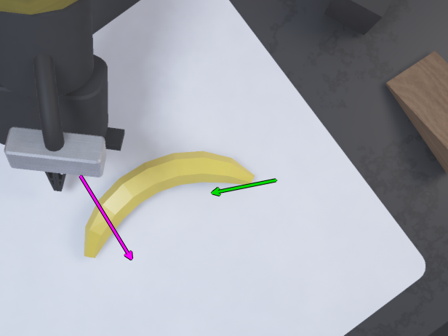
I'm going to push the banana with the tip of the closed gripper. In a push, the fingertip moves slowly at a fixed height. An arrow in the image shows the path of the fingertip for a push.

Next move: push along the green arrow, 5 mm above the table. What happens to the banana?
It slides along with almost no turn.
